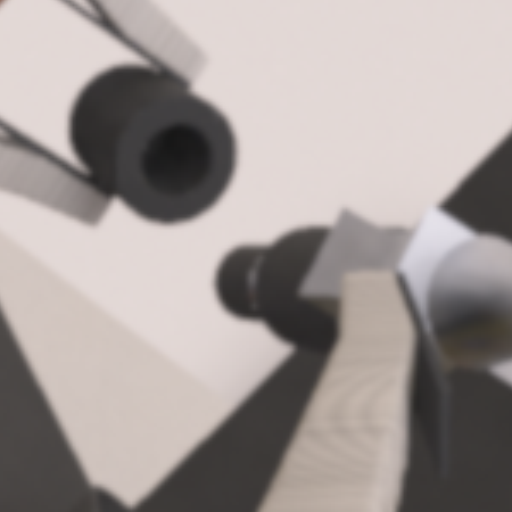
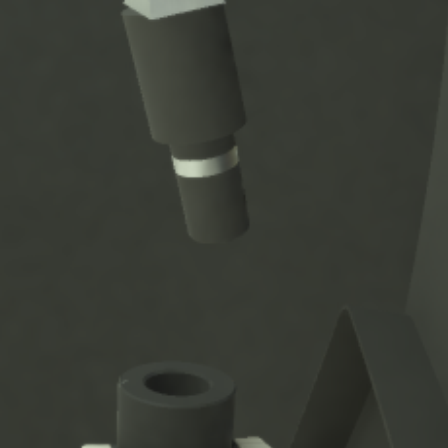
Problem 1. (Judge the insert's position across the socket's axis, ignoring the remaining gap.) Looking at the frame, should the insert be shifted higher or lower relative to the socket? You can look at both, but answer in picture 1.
Higher
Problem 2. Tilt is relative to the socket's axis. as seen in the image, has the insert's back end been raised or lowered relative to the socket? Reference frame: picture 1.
it's been raised.
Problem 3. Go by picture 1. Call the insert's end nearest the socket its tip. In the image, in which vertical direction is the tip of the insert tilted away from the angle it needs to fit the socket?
Down
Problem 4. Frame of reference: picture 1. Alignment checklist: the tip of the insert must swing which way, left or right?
right
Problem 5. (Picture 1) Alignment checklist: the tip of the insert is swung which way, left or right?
left
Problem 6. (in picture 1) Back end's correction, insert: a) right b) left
b
